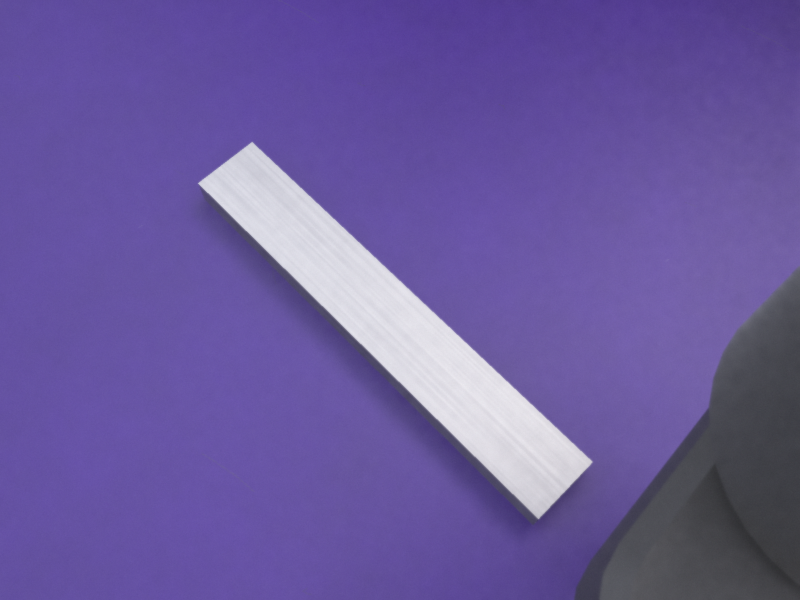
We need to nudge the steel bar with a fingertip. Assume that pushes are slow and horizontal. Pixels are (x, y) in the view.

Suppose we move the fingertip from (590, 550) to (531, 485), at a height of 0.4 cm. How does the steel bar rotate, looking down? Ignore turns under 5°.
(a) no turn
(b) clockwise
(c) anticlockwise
a
